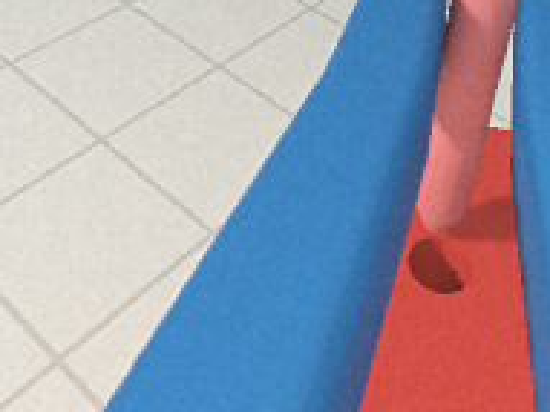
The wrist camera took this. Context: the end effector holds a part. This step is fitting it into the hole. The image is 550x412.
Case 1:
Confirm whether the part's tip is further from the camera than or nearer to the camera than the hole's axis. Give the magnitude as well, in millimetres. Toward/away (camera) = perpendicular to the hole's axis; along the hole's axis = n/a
Further, 4 mm
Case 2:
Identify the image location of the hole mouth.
[440, 264]
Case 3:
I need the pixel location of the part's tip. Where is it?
[436, 222]
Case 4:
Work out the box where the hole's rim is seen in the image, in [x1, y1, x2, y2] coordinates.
[408, 237, 472, 293]
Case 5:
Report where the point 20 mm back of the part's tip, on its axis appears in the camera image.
[462, 103]
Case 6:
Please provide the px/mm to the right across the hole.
8.3
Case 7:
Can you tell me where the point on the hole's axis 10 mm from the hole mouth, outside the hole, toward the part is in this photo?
[453, 207]
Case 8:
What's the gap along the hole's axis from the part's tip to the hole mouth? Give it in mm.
2 mm
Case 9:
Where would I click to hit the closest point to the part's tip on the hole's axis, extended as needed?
[442, 253]
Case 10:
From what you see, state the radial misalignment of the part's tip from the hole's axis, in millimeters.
5 mm
